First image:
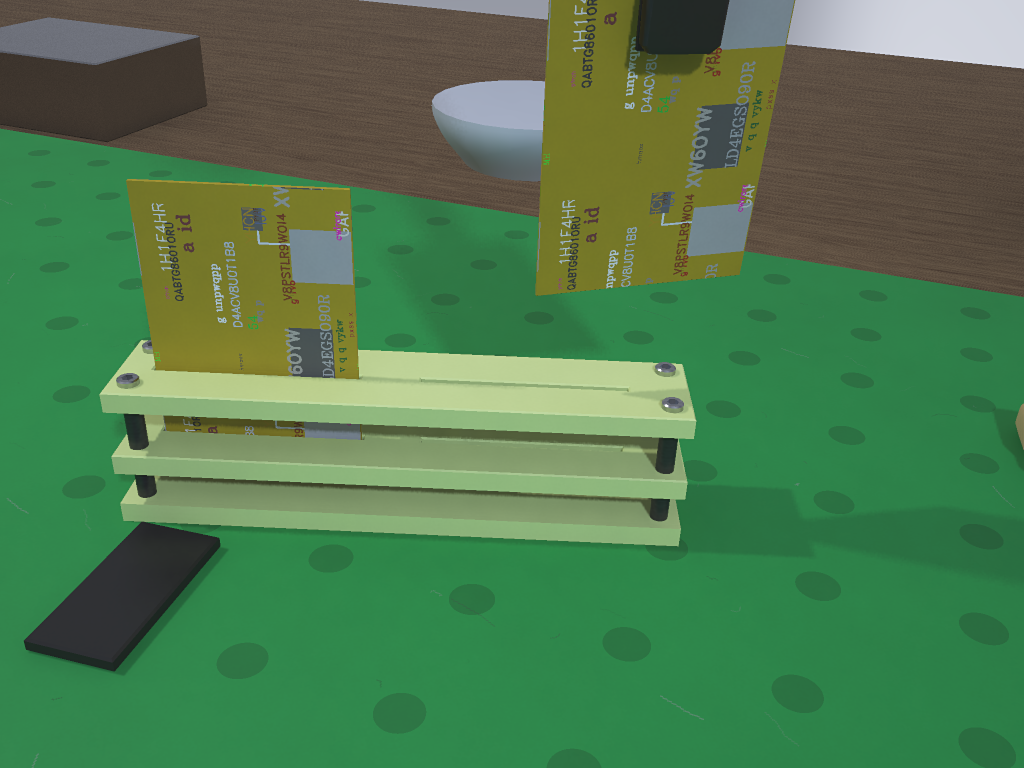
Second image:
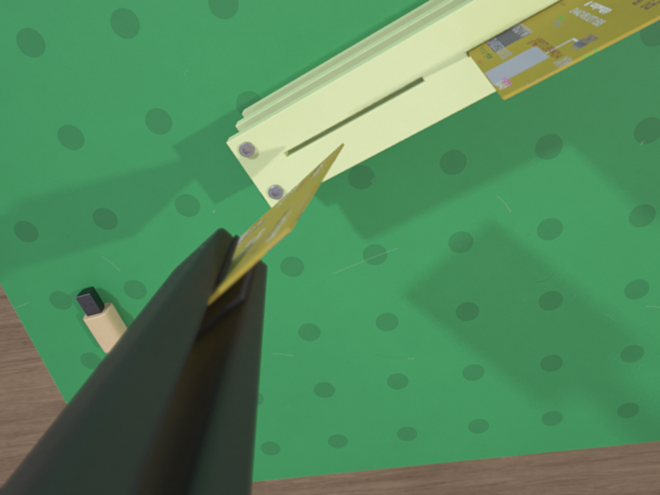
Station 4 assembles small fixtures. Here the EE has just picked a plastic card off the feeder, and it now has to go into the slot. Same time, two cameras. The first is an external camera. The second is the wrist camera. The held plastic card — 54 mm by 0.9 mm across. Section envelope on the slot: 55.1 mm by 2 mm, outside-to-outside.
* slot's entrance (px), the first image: (524,384)
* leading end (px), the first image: (638,284)
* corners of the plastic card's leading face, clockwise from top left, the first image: (540,293), (733,273), (734,275), (541,295)
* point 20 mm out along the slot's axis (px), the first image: (527,315)
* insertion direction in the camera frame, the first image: [-0.03, 0.87, 0.49]
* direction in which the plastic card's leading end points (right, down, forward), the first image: [-0.02, 0.76, 0.65]
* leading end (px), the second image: (283,199)
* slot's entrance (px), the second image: (351,118)
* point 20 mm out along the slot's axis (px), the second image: (351,138)
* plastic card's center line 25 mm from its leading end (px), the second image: (265,222)
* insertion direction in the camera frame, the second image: [0.04, -0.50, 0.87]
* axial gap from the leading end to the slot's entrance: 28.0 mm
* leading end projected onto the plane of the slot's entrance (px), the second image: (291,166)
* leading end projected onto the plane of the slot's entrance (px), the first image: (629,380)
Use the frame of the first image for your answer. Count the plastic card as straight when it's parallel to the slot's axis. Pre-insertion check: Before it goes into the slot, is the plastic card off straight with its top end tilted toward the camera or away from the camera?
Its top end is tilted 11.5° toward the camera.
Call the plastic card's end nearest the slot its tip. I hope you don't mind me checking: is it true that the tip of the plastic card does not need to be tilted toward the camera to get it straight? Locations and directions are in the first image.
No
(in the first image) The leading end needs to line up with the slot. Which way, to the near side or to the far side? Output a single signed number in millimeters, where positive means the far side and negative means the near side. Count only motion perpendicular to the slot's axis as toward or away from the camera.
-6.1
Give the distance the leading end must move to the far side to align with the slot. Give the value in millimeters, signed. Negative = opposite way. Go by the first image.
-6.1
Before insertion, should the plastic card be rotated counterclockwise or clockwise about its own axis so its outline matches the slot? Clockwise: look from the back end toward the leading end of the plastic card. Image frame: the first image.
clockwise
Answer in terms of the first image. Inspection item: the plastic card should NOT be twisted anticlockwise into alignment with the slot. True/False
True
